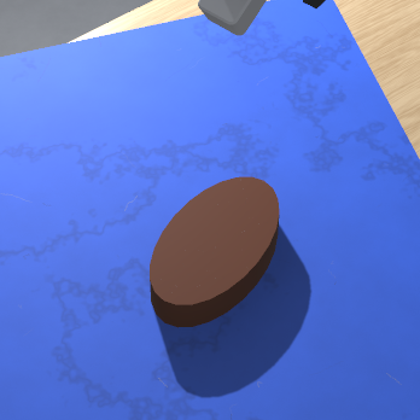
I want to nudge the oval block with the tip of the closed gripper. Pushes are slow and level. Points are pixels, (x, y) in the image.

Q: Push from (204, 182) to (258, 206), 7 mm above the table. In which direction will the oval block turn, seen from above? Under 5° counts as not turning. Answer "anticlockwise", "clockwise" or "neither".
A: clockwise
